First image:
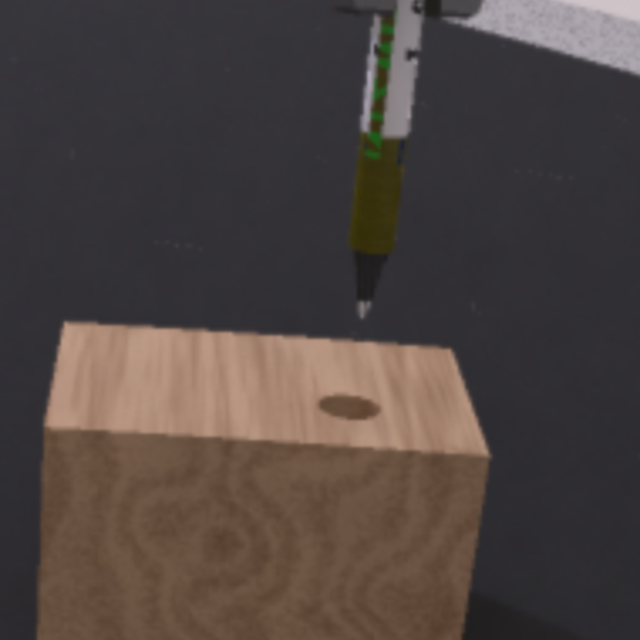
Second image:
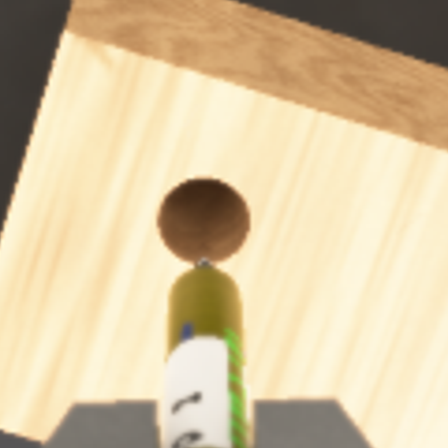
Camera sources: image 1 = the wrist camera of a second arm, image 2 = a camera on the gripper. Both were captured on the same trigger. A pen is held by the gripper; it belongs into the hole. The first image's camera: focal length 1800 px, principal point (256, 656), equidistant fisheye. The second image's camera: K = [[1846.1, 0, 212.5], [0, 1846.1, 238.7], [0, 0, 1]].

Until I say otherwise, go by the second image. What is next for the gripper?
It's lined up and straight, so push it straight in.
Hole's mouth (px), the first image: (349, 407)
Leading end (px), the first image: (362, 317)
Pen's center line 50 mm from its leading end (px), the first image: (395, 38)
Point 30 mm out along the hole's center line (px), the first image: (367, 247)
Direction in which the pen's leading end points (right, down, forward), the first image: [-0.09, 0.85, 0.52]
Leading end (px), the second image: (204, 261)
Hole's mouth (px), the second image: (203, 221)
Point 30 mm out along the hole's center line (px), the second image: (204, 311)
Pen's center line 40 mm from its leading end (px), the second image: (205, 401)
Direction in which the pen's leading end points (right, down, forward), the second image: [-0.01, -0.31, 0.95]
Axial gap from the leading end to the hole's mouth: 17 mm
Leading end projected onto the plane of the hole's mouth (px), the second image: (203, 212)
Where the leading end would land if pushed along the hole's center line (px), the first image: (351, 409)
